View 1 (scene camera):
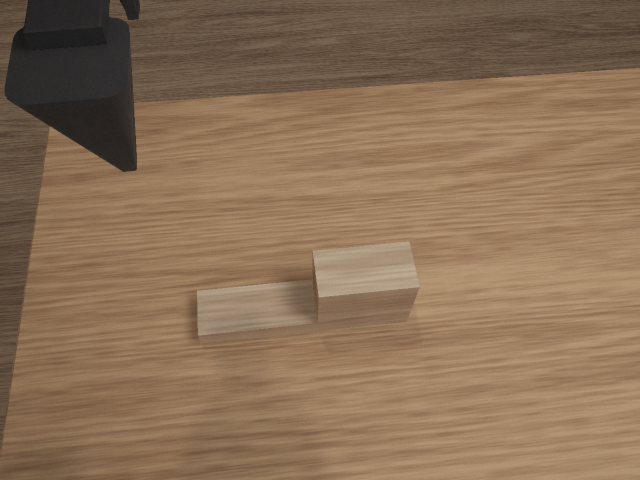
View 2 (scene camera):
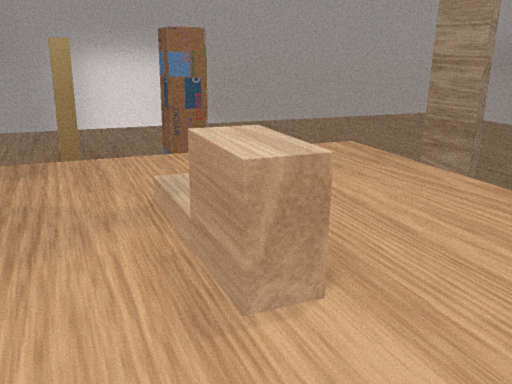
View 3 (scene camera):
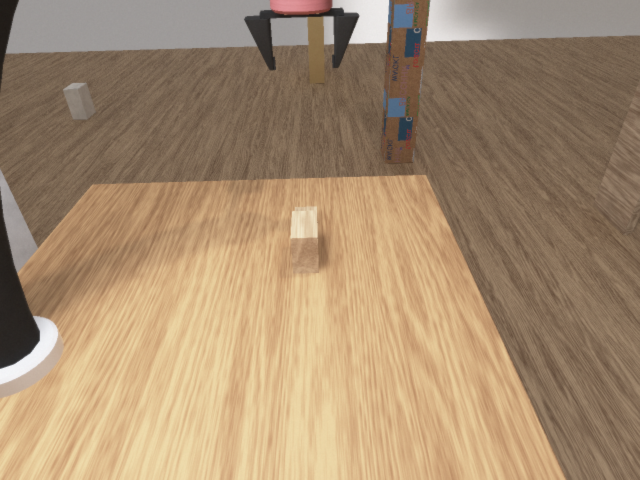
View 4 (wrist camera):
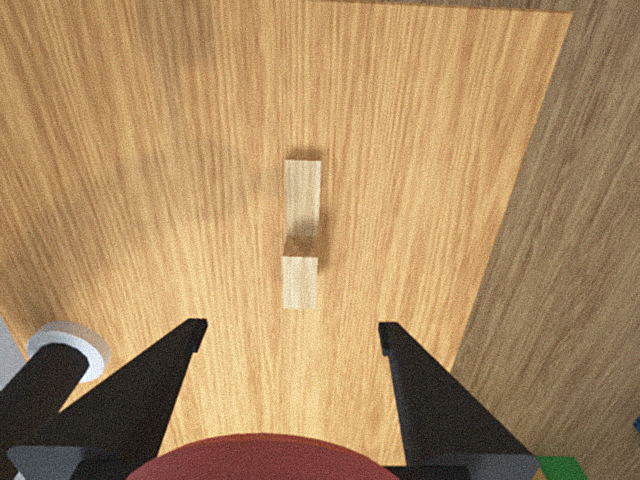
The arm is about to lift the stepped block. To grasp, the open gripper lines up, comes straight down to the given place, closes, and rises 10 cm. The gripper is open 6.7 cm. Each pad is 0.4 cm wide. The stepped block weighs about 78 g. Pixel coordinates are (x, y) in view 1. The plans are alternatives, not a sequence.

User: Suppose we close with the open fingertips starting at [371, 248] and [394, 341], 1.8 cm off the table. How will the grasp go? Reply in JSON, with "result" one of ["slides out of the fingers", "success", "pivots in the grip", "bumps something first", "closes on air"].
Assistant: {"result": "success"}

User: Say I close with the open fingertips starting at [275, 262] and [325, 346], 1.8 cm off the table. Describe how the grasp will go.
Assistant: A finger catches its edge, and pushes it aside.

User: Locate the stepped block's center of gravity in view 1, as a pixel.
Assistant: [335, 293]

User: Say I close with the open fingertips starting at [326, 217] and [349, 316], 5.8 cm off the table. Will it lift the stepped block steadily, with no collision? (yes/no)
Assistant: no

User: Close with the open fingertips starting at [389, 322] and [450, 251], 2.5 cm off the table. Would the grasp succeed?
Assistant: No.

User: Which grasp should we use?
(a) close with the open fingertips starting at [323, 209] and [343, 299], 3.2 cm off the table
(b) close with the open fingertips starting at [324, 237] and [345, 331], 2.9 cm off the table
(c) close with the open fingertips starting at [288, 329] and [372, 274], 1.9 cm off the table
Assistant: (b)

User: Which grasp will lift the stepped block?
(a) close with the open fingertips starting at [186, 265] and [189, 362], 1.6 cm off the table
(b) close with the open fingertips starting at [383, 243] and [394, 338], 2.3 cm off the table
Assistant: (b)

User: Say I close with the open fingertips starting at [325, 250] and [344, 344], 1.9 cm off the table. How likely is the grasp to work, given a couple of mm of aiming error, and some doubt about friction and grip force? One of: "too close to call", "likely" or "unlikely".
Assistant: likely
